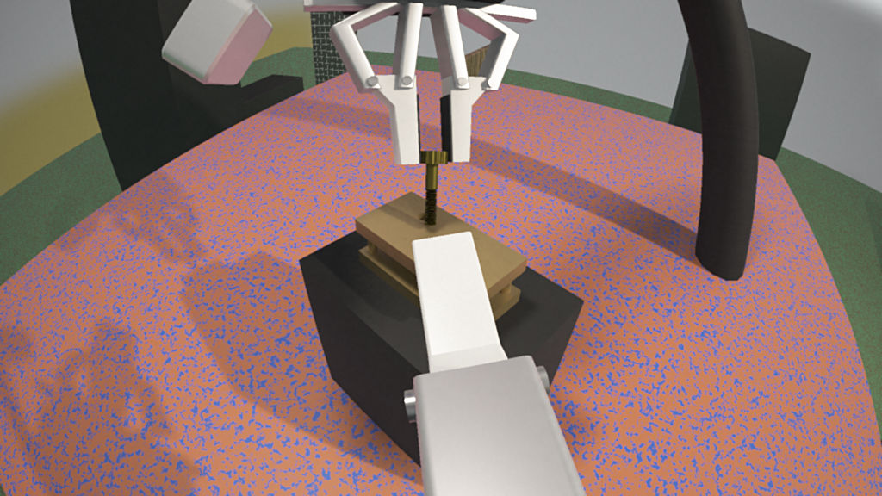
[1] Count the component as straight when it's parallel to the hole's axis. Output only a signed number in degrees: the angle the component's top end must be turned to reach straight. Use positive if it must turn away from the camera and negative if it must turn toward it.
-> -27
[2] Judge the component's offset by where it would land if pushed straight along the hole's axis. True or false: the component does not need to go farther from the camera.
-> False
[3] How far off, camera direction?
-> 10.4 mm too close to the camera.
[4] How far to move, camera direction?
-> 10.4 mm away from the camera.
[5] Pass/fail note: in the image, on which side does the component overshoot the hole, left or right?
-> Right
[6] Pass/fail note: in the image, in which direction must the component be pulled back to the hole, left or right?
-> Left
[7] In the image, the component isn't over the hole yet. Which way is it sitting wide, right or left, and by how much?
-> Right, 3.2 mm
